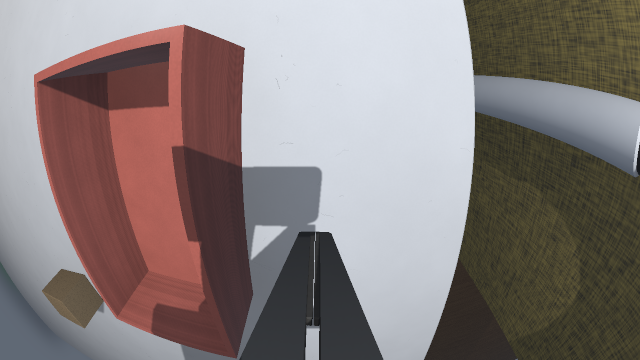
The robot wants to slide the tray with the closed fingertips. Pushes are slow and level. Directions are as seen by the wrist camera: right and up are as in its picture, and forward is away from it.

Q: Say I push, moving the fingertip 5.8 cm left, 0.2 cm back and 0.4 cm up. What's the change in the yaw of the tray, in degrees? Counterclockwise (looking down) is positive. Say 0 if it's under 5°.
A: 0

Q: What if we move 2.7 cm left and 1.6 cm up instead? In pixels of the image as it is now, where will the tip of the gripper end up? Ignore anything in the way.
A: (250, 196)

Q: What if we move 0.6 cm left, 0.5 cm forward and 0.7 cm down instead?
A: (300, 248)

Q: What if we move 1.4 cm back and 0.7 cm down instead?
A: (314, 262)
